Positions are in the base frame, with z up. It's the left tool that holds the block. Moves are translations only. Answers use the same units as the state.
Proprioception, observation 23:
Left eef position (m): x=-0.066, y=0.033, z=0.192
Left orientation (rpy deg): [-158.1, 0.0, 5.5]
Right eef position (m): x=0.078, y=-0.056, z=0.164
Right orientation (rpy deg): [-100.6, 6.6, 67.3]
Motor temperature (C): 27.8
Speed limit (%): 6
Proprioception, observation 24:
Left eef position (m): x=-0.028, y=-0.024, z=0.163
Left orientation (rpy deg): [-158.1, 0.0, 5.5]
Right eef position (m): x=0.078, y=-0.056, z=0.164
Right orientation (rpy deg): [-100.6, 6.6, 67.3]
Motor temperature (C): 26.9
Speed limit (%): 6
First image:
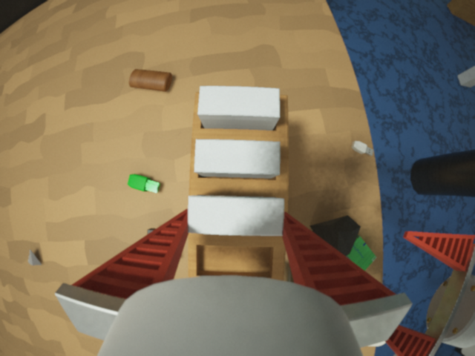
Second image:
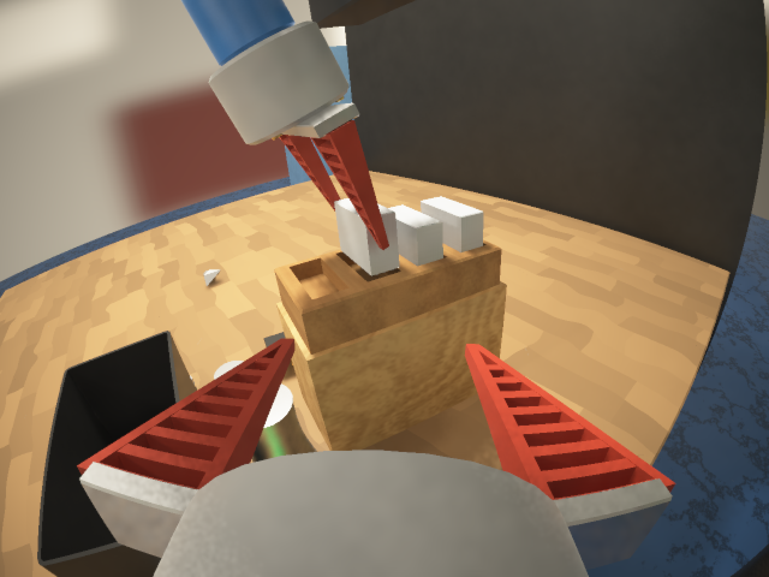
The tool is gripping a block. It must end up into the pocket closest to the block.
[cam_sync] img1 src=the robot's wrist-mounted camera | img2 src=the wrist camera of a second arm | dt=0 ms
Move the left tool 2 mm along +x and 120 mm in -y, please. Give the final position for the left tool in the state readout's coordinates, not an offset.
x=-0.026, y=-0.144, z=0.163

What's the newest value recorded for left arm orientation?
[-158.1, 0.0, 5.5]
